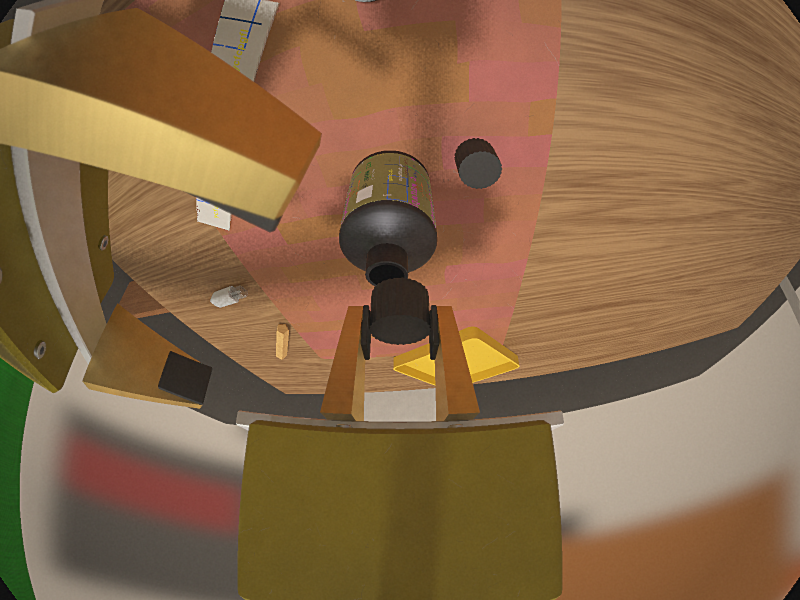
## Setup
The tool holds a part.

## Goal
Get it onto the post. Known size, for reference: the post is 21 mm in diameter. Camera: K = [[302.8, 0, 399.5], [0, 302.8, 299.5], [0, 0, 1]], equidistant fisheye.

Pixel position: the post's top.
(386,276)
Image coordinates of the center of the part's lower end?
(400,295)
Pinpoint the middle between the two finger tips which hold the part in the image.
(400,314)
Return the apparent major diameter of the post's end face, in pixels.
41 px
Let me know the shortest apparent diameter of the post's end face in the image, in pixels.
26 px
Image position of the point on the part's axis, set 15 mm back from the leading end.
(400,323)
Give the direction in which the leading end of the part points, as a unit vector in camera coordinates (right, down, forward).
[0.00, -0.82, 0.57]
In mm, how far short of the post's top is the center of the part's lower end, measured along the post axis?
12 mm
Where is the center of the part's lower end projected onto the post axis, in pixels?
(386,296)
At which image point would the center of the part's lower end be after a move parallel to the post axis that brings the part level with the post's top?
(400,275)
